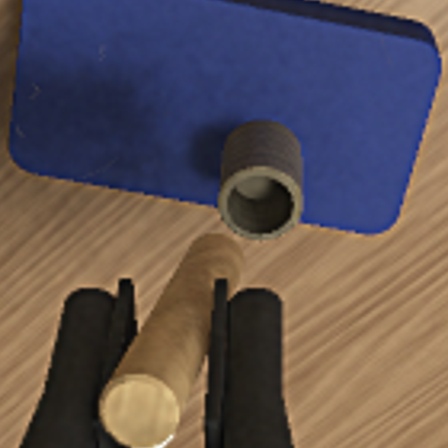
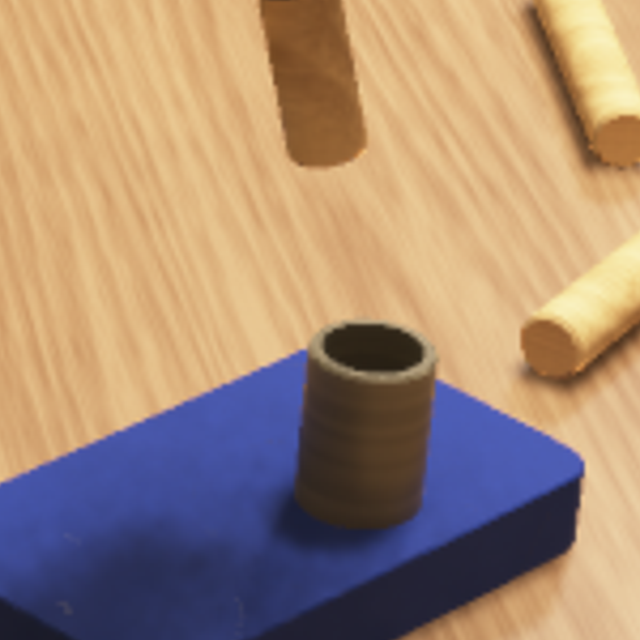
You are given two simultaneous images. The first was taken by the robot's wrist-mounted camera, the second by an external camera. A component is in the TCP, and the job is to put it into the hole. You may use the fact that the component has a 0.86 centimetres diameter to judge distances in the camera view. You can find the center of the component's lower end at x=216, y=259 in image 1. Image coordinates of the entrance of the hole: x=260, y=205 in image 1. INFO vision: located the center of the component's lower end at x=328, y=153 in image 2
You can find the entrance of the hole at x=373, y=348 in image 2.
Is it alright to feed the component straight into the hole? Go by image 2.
Not yet. Tilt the component's rear end 14.9° right, pivoting on its tip. Shift the component 6.8 mm right and 3.2 mm away from the camera. Then slide it straight in.
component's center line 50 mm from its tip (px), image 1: x=141, y=406
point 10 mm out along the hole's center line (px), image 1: x=259, y=236
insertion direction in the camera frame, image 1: [0.00, -0.50, 0.87]
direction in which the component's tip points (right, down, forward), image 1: [0.10, -0.28, 0.96]
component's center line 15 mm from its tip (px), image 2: x=304, y=22
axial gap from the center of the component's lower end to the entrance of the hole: 24.2 mm
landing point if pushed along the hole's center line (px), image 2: x=309, y=355
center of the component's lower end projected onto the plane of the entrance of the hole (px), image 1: x=223, y=181
